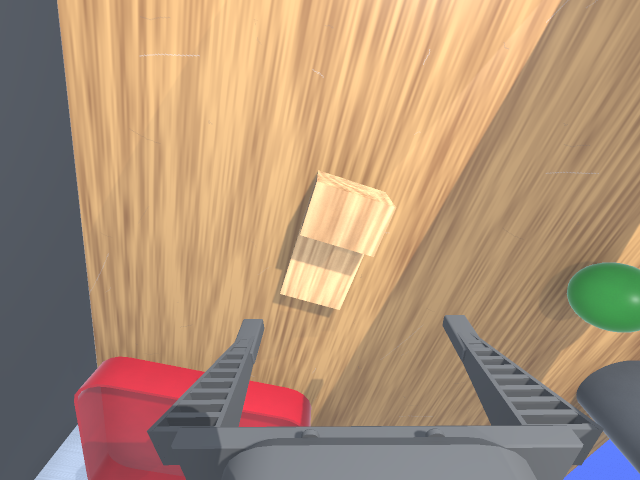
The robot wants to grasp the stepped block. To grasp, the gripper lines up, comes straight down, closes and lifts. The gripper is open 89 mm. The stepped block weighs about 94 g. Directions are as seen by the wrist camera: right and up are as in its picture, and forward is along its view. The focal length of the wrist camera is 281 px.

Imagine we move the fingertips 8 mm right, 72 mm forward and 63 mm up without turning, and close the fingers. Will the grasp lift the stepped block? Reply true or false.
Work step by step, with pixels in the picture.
Open fingertips: (293, 213) and (412, 209)
Their height above the table: 23 mm
Way in: clear.
The fingers overlap it by 16 mm from their tips.
Width at the pads: 63 mm
Once gripped, the pads press on it about 20° from head-on.
Weight: about 94 g
Center of mass: (334, 236), 25 mm horizontally from the middle of where it's gripped
The pads can hold that.
Answer: true
